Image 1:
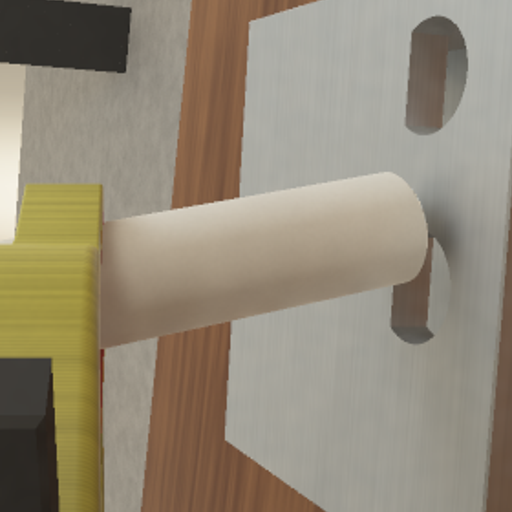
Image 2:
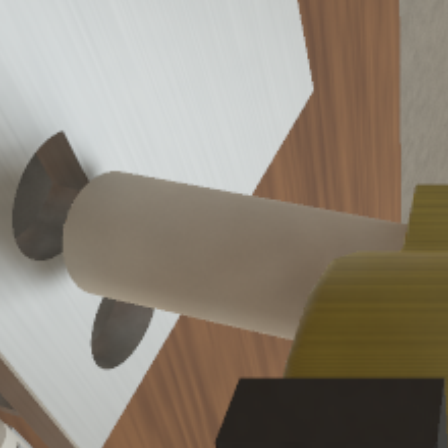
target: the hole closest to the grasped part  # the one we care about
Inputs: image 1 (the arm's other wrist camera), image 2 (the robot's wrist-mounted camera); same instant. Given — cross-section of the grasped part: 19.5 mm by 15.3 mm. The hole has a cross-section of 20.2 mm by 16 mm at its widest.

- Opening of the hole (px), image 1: (413, 286)
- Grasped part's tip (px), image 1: (396, 226)
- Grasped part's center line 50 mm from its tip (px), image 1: (123, 280)
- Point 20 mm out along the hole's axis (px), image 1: (310, 284)
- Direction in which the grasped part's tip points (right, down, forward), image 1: [0.94, -0.17, 0.29]
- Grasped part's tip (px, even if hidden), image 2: (104, 232)
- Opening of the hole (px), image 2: (58, 195)
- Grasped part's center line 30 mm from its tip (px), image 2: (272, 266)
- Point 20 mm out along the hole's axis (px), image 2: (182, 234)
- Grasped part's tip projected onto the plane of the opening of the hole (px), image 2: (85, 226)
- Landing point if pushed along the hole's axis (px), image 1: (412, 227)
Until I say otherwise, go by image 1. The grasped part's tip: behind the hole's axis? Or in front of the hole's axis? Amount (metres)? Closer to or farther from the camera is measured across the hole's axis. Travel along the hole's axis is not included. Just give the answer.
0.000 m
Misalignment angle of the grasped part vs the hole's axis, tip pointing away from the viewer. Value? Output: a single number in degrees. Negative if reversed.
-1
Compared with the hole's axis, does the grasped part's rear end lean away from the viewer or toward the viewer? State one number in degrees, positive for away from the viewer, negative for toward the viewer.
1
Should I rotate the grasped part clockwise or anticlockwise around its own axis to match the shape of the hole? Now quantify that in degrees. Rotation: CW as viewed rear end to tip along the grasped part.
Anticlockwise, 35 degrees
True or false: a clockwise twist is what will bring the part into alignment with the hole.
False
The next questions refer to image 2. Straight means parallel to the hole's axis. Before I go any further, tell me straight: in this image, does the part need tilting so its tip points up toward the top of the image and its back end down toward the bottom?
Yes
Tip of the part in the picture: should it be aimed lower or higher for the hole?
higher
